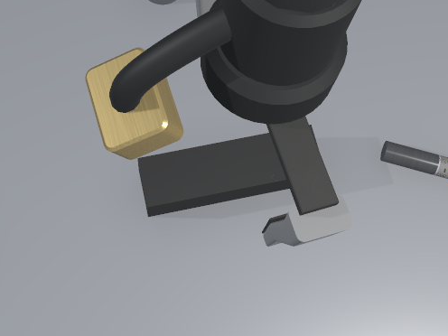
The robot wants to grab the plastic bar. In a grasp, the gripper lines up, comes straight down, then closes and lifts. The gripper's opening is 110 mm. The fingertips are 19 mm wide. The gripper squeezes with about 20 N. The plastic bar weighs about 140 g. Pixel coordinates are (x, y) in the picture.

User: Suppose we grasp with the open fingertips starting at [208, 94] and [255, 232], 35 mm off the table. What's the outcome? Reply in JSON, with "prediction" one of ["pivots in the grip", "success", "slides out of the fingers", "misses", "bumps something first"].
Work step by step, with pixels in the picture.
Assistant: Way in: clear.
Between the pads: nothing. They close 4 mm short of it.
Answer: {"prediction": "misses"}
